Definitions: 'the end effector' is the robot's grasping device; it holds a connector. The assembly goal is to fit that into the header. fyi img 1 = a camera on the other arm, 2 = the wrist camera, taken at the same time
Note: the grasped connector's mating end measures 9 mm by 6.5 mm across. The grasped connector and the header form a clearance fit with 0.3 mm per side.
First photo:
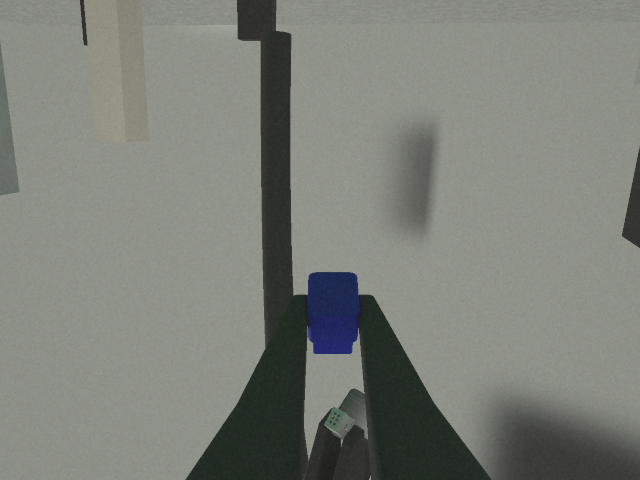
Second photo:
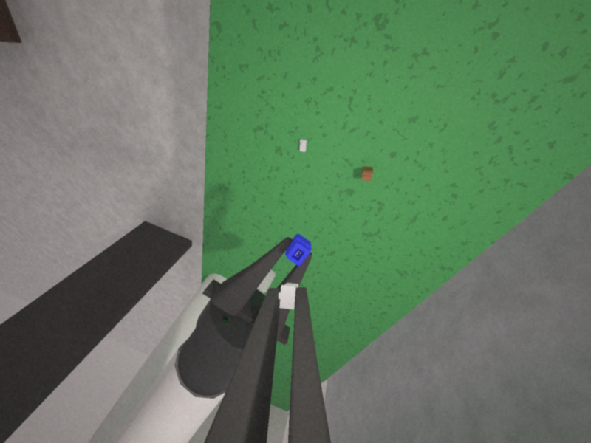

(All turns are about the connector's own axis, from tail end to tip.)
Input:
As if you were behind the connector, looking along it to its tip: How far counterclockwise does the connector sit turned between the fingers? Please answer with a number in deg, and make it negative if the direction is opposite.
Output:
-6
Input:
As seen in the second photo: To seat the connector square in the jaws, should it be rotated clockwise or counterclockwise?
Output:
counterclockwise
